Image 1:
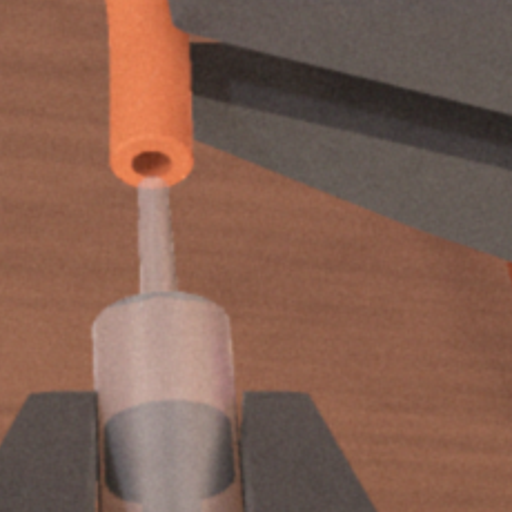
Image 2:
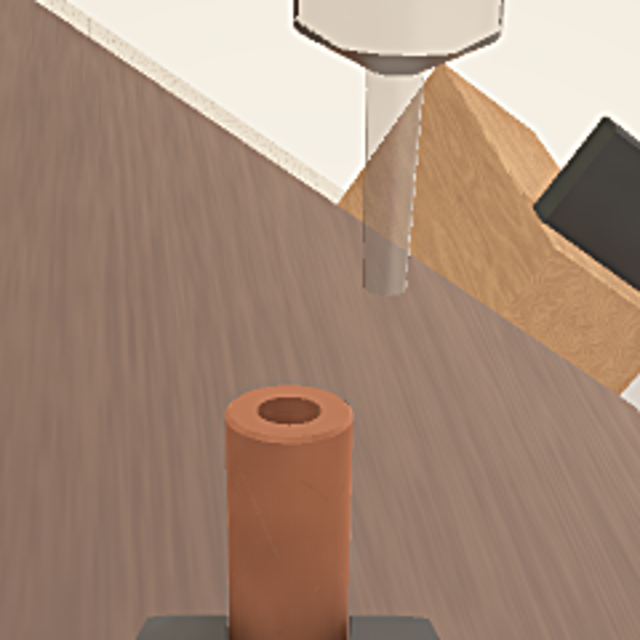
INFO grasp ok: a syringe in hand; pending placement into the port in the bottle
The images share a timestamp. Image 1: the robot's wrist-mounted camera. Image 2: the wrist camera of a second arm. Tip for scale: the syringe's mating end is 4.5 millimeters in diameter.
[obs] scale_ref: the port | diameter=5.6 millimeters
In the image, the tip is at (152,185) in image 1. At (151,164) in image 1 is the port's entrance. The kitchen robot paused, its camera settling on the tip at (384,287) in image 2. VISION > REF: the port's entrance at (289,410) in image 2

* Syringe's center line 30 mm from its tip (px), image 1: (165,400)
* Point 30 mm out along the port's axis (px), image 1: (155,360)
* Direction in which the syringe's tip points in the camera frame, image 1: [-0.07, -0.89, 0.45]
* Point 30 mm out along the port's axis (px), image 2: (290,39)
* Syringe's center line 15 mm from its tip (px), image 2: (393,102)
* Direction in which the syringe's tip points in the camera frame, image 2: [-0.03, 0.80, 0.60]
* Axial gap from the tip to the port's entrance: 10.0 mm
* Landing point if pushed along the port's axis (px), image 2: (380,398)
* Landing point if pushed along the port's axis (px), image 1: (151,122)

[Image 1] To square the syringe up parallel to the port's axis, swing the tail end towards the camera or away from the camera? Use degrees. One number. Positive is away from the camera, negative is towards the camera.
0

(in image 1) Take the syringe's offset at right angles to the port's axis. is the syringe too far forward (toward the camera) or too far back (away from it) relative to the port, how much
too far forward, 8.3 mm

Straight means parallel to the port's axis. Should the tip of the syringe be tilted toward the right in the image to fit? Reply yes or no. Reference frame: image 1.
yes

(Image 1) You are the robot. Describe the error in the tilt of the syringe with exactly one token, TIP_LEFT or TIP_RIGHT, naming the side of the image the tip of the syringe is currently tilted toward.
TIP_LEFT

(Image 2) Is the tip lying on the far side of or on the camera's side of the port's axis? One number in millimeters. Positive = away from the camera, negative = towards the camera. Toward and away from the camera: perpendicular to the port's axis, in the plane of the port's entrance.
+2.9
